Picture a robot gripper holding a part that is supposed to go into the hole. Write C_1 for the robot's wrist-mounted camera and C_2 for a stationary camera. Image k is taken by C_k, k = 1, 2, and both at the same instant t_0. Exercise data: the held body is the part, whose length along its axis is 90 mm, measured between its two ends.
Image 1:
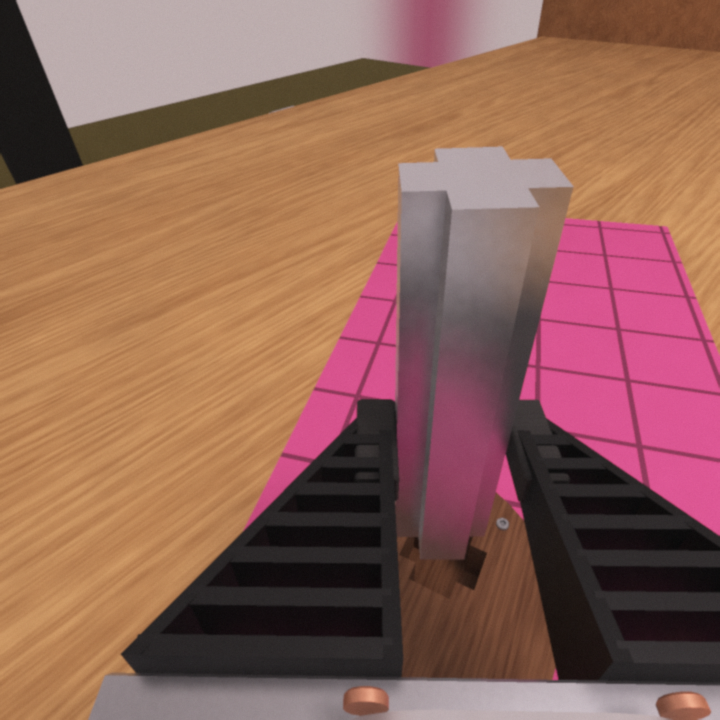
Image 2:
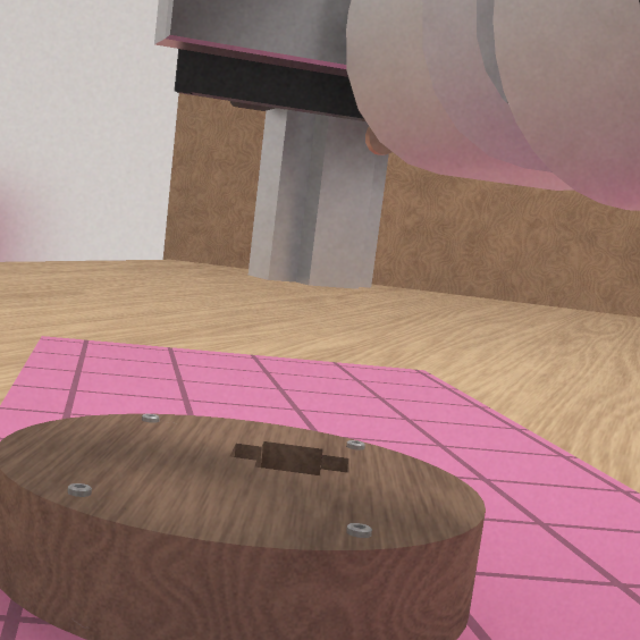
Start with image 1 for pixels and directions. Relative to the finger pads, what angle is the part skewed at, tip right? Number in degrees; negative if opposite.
1
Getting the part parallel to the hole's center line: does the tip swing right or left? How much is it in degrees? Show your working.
Tip at (437, 517)
50 mm back along its center line: (454, 379)
If it were straight, that would be at (454, 379)
The difference has a component of 0.0 px left
At about 5.24 px/mm, that's 0.0 / 5.24 = 0.0 mm
Its tail end leans asin(0.0 / 50) = 0° that way
=> 0 degrees
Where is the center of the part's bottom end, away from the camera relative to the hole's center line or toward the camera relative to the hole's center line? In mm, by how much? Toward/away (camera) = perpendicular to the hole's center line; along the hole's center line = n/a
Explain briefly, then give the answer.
Image 1: tip at (437, 517), hole at (443, 553)
Image 2: tip at (309, 281), hole at (290, 457)
Let g be the gap along the axis, d the offset away from image 1's camera, and s the offset to the right in image 1
s ≈ -3.0 mm
In image 1 it looks 8.4 mm out along the axis: 0.47 g + 0.88 d + 0.02 s = 8.4
In image 2 it looks 36.0 mm out along the axis: 0.97 g + 0.22 d + 0.05 s = 36.0
Solving: g = 39.9 mm, d = -11.7 mm
=> 11.7 mm toward
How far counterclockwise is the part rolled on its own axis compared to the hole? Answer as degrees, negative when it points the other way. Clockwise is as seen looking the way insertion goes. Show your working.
Across its tip, its midline runs from (394, 517) to (480, 517)
Matched to the hole, that would run from (398, 500) to (479, 535)
So it's rolled about 27° counterclockwise
=> 27
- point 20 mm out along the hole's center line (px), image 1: (448, 521)
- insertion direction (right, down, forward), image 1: [0.04, 0.75, 0.66]
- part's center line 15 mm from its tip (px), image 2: (318, 206)
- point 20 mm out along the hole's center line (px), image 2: (301, 368)
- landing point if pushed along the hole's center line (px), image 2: (286, 470)
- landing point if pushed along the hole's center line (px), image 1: (429, 585)
